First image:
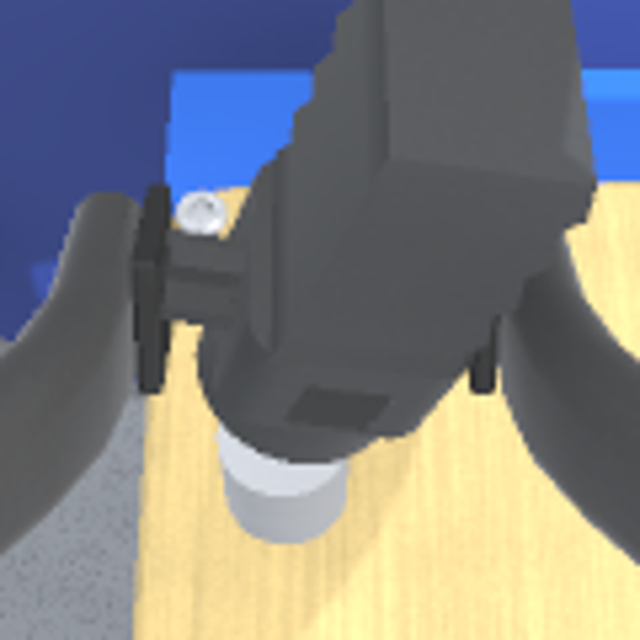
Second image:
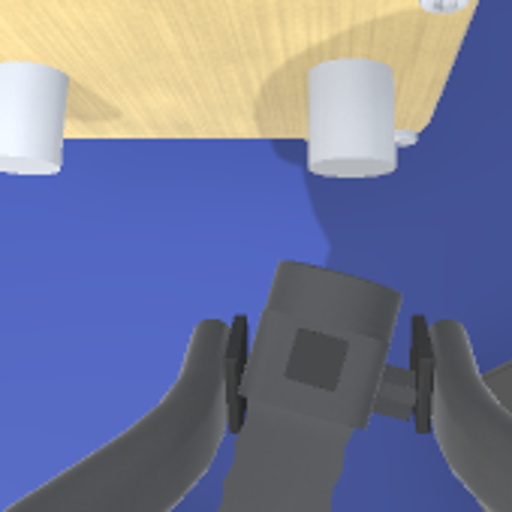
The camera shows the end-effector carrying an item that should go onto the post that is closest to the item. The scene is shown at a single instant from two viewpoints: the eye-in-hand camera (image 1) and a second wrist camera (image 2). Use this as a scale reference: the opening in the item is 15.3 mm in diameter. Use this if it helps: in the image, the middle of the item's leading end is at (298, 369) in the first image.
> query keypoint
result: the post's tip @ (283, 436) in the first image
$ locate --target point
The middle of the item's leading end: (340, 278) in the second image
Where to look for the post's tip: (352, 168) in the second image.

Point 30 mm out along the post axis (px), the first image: (276, 306)
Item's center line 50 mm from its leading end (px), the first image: (484, 64)
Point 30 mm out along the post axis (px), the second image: (352, 355)
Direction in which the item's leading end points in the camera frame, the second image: [0.27, -0.93, 0.27]
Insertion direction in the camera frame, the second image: [0.00, -0.96, 0.28]
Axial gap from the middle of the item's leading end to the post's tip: 18 mm
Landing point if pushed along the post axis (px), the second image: (340, 167)
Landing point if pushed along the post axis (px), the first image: (300, 440)

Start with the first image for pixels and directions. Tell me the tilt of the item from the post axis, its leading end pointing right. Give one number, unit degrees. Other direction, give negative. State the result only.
-15.6

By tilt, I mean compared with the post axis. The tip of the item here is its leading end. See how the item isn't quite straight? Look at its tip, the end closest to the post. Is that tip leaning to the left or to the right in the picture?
Left

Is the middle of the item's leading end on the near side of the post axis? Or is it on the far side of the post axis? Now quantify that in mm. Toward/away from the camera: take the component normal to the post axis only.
Near side, 1 mm

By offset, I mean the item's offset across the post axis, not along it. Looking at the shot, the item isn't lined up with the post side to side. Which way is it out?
Right
